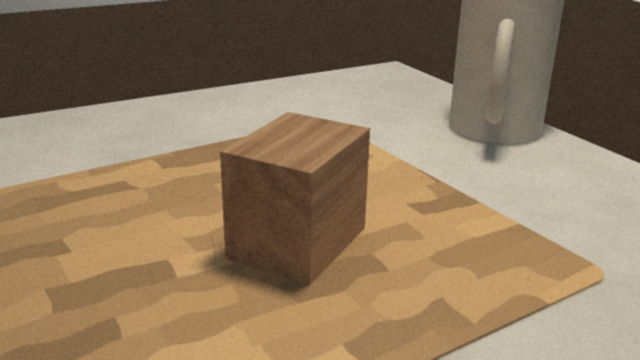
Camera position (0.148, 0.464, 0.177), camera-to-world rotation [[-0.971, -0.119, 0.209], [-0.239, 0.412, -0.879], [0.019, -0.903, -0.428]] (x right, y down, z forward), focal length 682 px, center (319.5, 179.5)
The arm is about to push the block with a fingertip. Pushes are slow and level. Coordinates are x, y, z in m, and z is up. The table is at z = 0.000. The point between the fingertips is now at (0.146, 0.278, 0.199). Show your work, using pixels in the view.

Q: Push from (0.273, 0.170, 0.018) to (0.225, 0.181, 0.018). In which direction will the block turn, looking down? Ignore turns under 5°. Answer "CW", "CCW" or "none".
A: Center of mass: (298, 192)
Path: (215, 195) to (298, 217)
Looking along the push, its line passes 0.006 m right of the center of mass.
Pushing on the right turns it counterclockwise.
Answer: CCW
